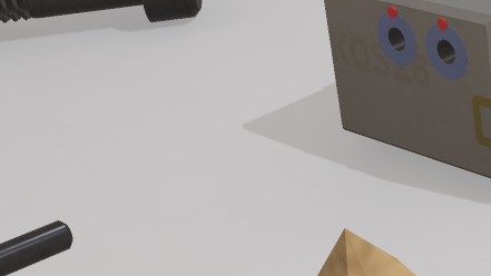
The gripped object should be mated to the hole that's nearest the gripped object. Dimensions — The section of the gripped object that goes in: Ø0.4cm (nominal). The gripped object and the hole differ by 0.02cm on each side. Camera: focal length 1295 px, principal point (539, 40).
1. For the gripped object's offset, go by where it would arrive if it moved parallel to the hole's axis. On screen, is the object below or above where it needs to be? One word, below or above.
below
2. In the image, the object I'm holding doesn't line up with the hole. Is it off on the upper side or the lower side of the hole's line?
lower
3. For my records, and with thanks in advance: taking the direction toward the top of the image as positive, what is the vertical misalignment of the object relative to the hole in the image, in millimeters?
-1.3 mm
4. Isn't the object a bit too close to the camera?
No
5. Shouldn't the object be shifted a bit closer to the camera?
Yes
